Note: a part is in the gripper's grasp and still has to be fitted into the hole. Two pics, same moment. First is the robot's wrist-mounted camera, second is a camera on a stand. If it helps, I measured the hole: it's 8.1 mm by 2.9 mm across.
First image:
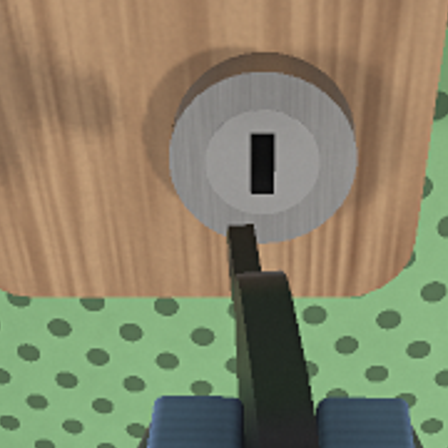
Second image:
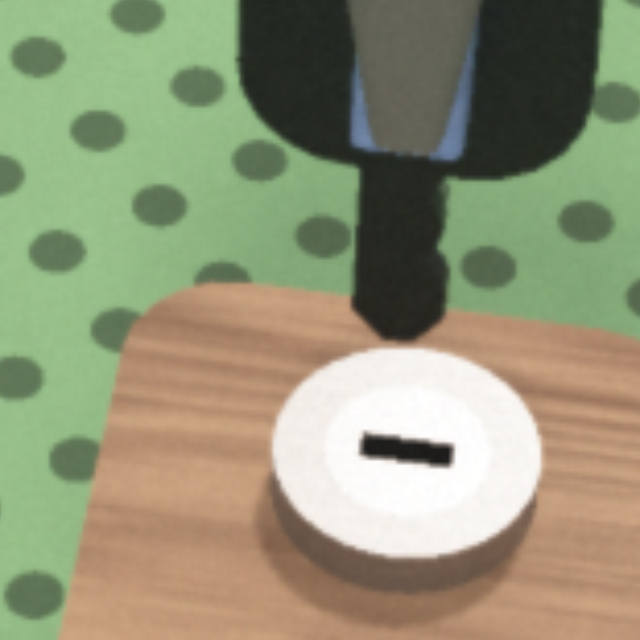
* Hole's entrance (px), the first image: (262, 164)
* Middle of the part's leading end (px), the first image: (239, 241)
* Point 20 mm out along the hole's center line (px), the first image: (258, 263)
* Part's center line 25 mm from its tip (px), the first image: (263, 408)
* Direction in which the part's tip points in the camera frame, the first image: [-0.07, -0.71, 0.70]
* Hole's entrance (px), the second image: (406, 450)
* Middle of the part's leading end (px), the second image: (399, 331)
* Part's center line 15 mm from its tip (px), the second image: (408, 192)
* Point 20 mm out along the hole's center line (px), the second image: (419, 297)
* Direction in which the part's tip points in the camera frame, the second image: [-0.06, 0.73, 0.69]
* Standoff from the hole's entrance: 17.8 mm
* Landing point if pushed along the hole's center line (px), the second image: (389, 467)
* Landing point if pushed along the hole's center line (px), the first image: (245, 155)
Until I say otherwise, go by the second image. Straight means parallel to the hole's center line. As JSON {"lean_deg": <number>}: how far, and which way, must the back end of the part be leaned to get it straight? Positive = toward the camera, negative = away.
{"lean_deg": 7}
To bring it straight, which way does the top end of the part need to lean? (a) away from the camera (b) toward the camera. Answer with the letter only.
b
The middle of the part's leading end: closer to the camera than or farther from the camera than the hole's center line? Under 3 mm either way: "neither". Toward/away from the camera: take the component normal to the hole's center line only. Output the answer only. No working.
neither
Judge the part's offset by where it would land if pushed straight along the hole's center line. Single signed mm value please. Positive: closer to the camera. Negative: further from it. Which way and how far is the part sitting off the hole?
1.9
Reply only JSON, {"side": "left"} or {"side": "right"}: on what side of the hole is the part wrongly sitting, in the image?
{"side": "left"}
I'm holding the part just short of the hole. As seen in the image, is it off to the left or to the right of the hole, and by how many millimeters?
To the left, 1.4 mm
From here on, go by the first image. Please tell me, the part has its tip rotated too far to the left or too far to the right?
Too far to the left.
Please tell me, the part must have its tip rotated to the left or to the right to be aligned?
To the right.
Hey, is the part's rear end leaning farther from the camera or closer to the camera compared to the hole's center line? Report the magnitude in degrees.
Closer, 1°
